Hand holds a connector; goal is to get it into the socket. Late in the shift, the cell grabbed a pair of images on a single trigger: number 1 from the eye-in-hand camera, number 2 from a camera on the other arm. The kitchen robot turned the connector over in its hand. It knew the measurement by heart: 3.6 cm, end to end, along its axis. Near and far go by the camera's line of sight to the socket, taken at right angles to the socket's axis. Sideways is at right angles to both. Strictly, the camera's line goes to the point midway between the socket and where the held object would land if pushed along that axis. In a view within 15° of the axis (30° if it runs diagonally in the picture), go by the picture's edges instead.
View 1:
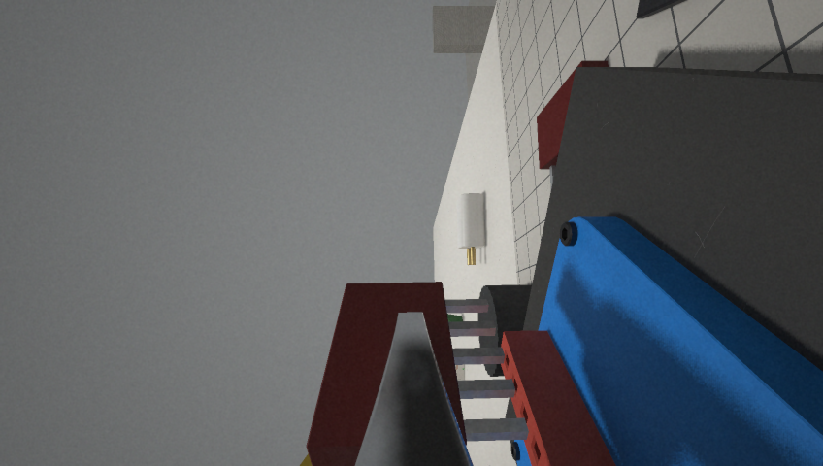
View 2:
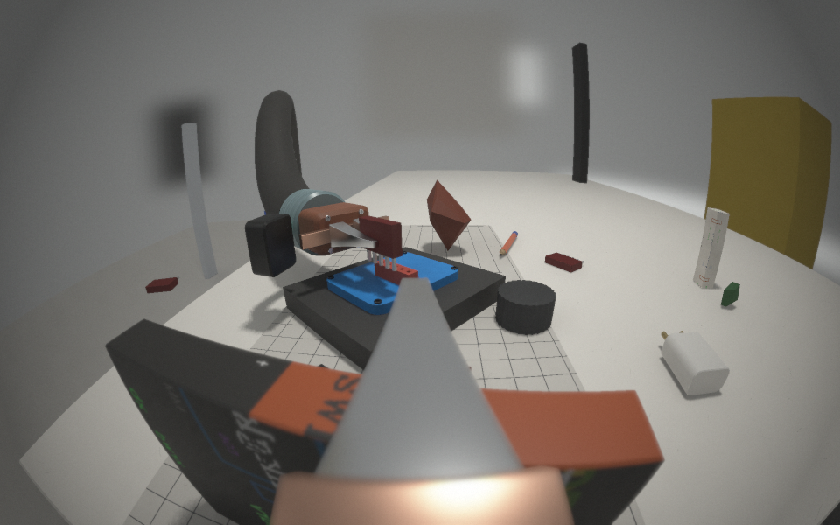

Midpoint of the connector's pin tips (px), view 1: [502, 355]
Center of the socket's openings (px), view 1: [523, 414]
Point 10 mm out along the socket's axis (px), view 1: [480, 415]
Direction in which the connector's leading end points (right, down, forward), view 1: [1.00, -0.02, 0.02]
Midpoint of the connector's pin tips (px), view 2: [381, 265]
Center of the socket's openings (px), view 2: [395, 266]
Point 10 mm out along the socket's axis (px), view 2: [394, 254]
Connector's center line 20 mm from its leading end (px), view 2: [379, 240]
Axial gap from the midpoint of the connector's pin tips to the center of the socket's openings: 6.3 mm
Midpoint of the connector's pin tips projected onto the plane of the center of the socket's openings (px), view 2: [381, 272]
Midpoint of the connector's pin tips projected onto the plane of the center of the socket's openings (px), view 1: [531, 354]
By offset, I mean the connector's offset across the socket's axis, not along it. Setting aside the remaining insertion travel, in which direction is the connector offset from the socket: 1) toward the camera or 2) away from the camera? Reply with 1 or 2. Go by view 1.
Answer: 1
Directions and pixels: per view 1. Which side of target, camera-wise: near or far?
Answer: Near.
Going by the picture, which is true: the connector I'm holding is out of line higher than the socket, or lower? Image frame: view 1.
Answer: higher
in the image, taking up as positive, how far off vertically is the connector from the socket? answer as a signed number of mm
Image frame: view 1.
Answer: +12.2 mm
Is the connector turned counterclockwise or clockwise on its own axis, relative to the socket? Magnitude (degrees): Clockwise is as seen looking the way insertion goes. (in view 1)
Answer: 1.7° clockwise
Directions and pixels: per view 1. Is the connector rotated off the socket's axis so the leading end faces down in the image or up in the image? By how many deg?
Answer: 0.5° up
